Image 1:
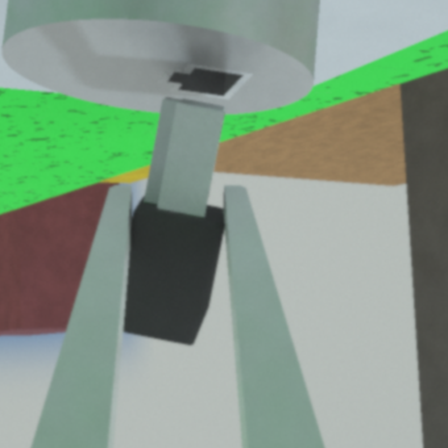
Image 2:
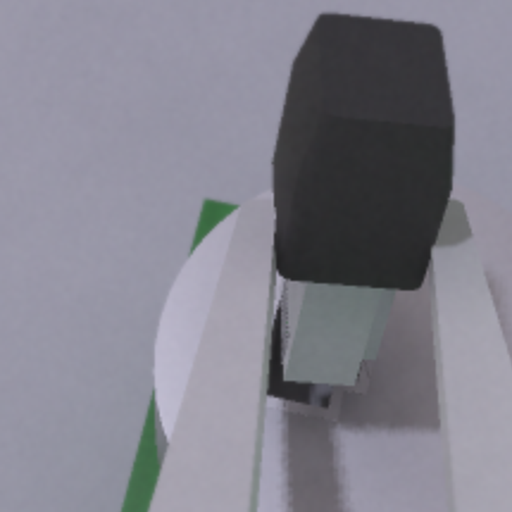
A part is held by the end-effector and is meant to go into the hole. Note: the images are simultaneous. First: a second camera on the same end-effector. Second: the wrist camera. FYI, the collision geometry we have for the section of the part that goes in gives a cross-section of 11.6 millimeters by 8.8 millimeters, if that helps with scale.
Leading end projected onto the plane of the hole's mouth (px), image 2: [313, 351]

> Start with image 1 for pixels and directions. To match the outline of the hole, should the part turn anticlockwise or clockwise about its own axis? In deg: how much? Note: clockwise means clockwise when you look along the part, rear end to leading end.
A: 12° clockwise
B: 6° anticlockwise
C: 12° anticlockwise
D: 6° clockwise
A
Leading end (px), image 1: [202, 104]

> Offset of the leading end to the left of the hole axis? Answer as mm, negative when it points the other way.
0.7
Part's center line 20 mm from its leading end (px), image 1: [176, 241]
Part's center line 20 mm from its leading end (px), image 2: [355, 184]
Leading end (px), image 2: [315, 337]

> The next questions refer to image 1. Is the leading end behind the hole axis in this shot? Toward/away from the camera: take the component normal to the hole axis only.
No

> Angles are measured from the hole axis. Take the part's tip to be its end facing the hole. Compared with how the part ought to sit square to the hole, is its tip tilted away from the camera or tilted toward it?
Toward it

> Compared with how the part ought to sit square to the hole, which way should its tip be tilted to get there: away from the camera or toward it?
Away from the camera
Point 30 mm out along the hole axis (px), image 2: [331, 200]

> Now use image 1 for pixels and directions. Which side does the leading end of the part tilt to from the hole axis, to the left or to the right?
Right

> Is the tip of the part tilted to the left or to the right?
The tip is tilted to the right.
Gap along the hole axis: 3.5 mm
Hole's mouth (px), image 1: [209, 82]
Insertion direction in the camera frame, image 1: [0.09, -0.98, 0.15]
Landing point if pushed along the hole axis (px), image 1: [204, 80]
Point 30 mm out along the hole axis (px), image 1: [190, 292]
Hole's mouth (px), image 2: [305, 344]
